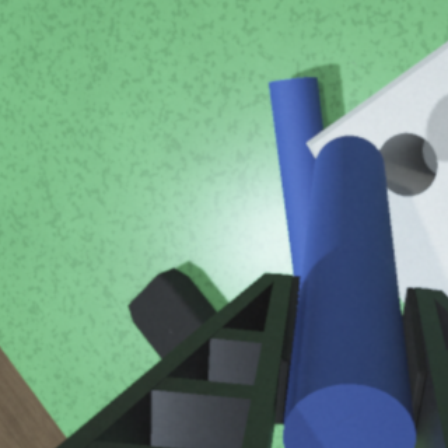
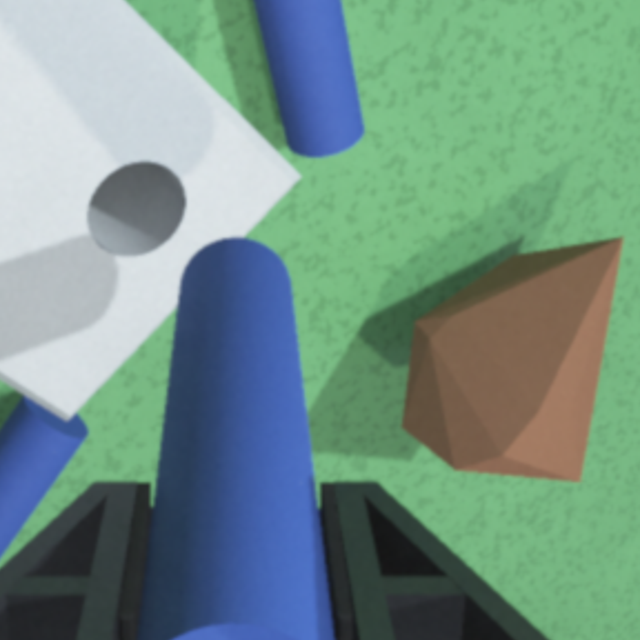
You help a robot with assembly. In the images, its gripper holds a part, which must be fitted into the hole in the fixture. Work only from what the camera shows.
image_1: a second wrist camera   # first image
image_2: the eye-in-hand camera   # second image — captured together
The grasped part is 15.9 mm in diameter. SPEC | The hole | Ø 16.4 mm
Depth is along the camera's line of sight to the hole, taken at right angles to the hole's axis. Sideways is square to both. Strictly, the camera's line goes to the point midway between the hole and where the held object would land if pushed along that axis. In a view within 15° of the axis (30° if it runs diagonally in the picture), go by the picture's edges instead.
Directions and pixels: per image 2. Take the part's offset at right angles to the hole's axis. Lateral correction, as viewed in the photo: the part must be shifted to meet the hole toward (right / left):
Left
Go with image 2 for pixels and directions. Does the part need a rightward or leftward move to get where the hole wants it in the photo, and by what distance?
Leftward, 4.0 mm
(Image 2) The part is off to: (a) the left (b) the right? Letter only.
b
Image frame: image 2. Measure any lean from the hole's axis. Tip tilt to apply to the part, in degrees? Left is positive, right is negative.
+13°
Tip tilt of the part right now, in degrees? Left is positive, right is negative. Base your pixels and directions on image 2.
-13°
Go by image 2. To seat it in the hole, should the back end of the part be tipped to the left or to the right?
right
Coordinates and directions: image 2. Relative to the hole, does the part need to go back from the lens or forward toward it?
Forward toward the lens, 3.6 mm.
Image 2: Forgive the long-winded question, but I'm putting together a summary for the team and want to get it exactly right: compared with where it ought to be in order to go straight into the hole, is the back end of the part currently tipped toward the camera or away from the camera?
Toward
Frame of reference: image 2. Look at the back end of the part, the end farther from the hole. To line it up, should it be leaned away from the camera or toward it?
Away
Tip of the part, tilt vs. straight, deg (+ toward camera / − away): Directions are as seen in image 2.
-23°
